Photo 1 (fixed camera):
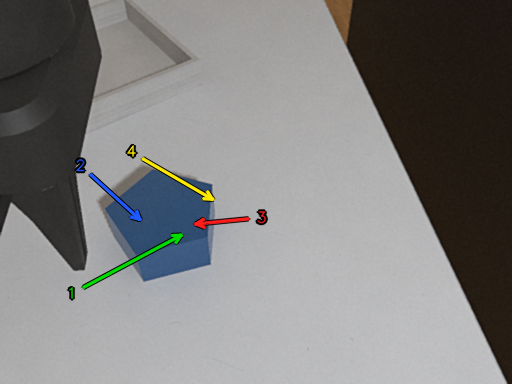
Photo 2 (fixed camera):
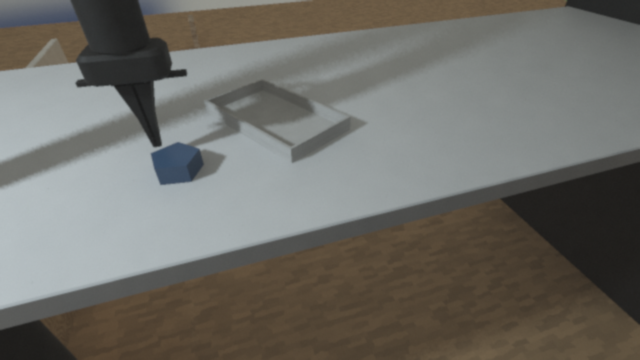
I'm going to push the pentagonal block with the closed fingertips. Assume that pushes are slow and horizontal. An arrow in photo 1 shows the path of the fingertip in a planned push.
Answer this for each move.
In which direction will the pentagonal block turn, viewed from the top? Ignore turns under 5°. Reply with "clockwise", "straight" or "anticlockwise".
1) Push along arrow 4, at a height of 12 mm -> clockwise
